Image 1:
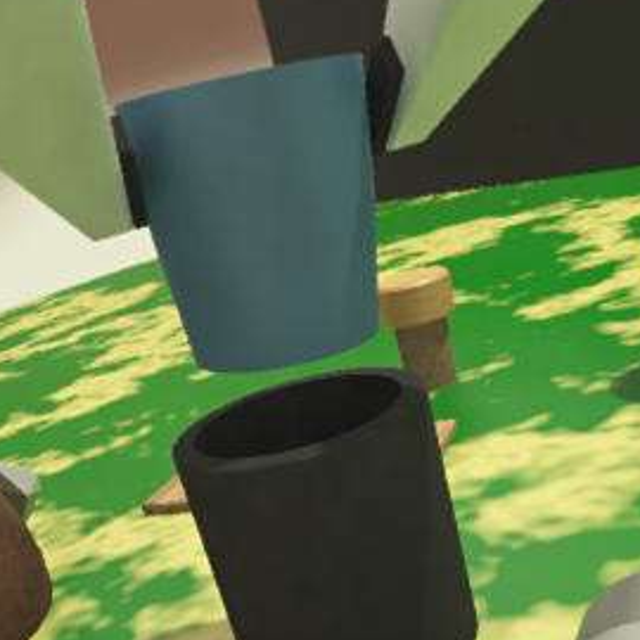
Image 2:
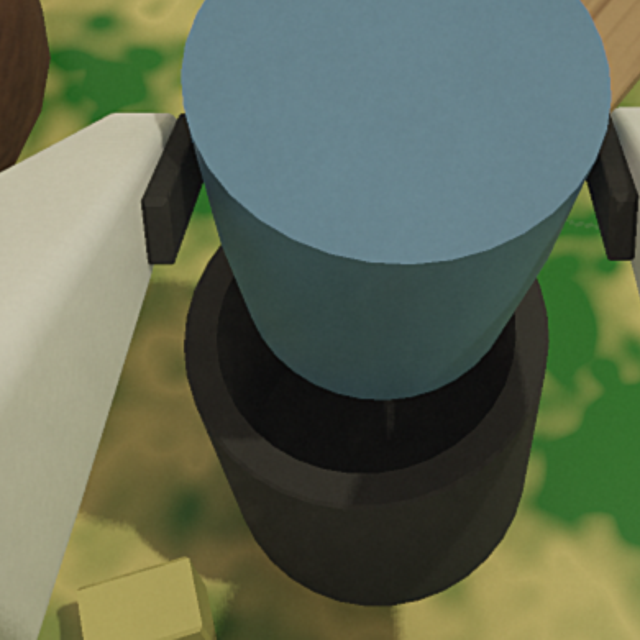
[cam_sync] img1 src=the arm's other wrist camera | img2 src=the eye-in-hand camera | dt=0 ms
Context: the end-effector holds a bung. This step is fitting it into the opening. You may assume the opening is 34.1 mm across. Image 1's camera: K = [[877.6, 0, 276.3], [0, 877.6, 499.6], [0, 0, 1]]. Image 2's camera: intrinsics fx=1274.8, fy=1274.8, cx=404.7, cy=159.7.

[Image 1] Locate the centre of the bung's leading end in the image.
(287, 343)

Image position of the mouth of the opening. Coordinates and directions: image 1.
(296, 413)

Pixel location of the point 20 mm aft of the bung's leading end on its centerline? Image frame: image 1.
(261, 212)

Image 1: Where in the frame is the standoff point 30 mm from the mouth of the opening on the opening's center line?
(242, 223)

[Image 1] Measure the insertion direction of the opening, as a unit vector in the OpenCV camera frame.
[0.27, 0.89, 0.37]

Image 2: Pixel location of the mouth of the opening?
(366, 327)

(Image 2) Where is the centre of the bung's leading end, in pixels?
(379, 270)

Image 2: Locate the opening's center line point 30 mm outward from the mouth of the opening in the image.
(351, 193)

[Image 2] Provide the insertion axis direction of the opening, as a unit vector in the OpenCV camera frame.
[0.02, 0.53, 0.85]

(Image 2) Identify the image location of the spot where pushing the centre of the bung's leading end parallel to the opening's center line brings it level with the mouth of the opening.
(382, 313)

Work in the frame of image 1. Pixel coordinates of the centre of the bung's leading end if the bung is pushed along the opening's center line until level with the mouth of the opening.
(304, 406)

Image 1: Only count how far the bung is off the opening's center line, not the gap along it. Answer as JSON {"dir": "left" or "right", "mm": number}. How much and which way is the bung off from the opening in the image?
{"dir": "right", "mm": 2}

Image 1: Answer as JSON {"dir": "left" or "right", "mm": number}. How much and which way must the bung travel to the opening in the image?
{"dir": "left", "mm": 2}

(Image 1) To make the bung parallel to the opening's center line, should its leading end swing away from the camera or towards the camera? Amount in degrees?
Towards, 1°

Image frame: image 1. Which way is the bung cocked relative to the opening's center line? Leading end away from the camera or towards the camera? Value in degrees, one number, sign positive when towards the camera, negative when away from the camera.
-1

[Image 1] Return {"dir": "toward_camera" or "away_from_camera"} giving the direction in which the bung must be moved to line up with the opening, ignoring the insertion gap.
{"dir": "toward_camera"}

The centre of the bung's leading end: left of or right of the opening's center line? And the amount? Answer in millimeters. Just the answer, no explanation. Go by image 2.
Right, 2 mm

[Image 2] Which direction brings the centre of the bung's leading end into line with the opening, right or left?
Left
